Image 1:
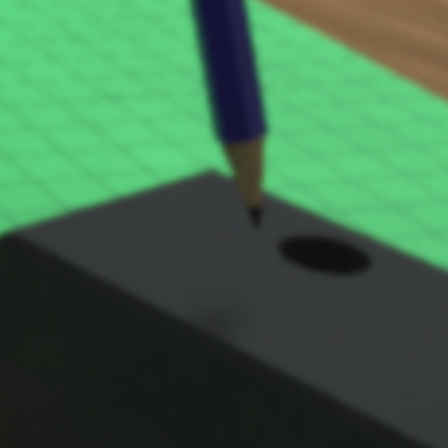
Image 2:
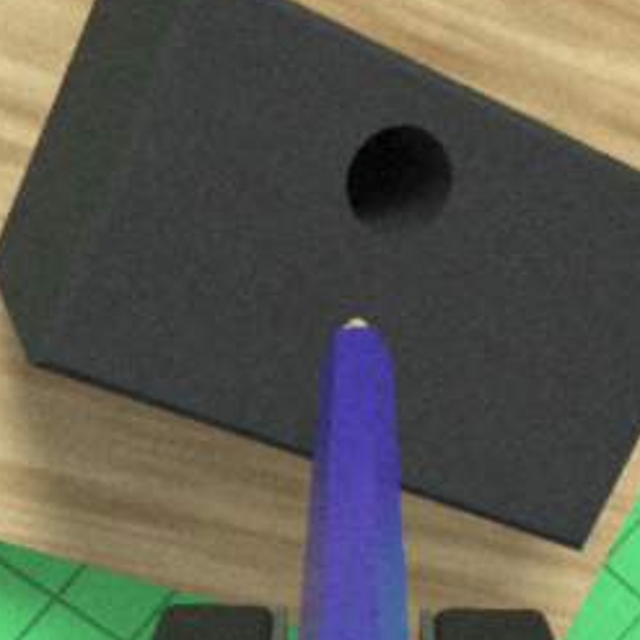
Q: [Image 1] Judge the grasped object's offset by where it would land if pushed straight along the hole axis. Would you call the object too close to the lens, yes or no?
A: Yes
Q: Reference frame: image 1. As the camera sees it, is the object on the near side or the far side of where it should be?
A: the near side
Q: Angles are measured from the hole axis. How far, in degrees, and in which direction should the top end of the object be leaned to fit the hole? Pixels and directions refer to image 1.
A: 19° to the right
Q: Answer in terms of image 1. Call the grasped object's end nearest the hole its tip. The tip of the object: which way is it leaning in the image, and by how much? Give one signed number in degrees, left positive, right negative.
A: -19°
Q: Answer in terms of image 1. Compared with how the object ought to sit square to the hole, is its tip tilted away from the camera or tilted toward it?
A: Toward it
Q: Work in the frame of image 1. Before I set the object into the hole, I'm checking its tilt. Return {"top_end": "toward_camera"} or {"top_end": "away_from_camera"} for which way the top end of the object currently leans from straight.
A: {"top_end": "away_from_camera"}
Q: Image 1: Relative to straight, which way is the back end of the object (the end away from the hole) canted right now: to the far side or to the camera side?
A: Far side
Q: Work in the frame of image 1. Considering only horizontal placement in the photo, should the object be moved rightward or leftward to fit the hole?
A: It should be moved rightward.
